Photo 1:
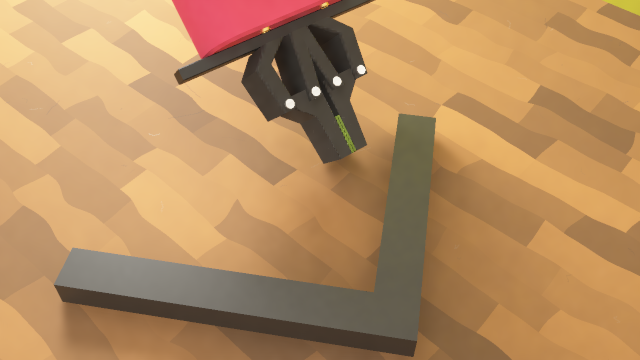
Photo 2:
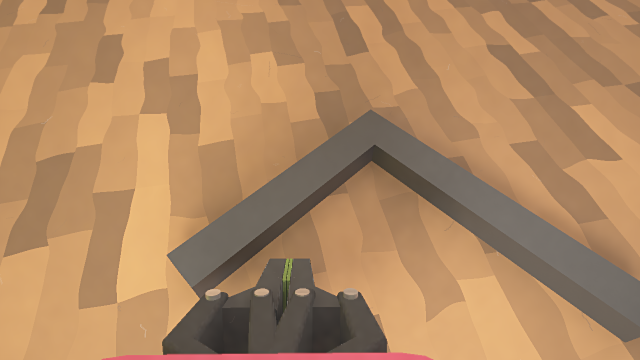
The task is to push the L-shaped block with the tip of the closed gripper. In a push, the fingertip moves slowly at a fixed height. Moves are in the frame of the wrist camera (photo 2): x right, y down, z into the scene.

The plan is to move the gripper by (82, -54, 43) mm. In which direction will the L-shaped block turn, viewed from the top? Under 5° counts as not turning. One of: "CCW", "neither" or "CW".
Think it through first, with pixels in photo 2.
The push goes from (290, 282) to (451, 158).
In photo 2, it goes mostly right.
The center of mass is at (394, 203).
The push's line passes through the center of mass.
Pushing right, through the center of mass, slides it with almost no turn.
Answer: neither
